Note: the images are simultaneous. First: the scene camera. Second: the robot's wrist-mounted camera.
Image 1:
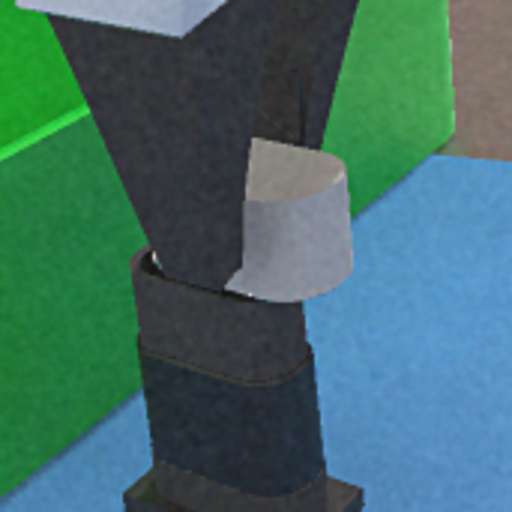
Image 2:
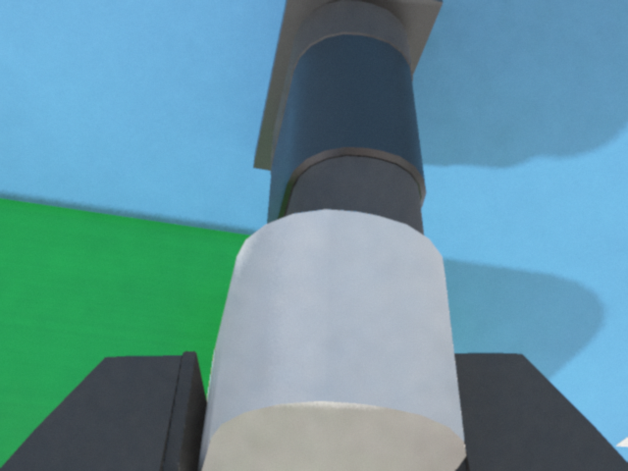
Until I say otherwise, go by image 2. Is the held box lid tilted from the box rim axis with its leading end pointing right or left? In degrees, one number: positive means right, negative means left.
1.0
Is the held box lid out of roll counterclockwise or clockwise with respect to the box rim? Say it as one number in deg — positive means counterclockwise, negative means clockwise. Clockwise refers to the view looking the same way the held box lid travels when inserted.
-1.0
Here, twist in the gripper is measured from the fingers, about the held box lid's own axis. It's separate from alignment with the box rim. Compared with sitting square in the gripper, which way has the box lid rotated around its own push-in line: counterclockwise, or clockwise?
It has rotated clockwise, by 13.6 degrees.
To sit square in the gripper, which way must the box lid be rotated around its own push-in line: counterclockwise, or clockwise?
It must be rotated counterclockwise, by 13.6 degrees.
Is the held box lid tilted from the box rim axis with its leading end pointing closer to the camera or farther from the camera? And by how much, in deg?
0.2 degrees farther
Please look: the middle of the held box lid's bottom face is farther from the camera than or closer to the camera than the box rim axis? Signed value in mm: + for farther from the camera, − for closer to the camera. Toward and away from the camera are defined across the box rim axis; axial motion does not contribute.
-6
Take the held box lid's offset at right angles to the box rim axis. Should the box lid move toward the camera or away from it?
away
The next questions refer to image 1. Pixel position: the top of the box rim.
[213, 267]
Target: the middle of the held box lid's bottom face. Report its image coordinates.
[251, 260]
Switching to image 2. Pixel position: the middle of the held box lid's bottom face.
[317, 322]
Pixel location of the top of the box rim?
[337, 345]
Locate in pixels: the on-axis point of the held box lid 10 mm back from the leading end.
[313, 406]
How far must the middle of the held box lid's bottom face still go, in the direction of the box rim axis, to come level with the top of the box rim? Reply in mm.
1 mm
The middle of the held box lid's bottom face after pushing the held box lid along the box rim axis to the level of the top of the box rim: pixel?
[317, 316]
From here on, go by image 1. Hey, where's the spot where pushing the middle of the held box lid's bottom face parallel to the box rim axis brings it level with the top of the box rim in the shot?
[251, 264]
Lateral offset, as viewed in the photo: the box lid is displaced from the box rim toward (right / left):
Right
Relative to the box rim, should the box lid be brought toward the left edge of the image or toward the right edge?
It should be brought toward the left edge.
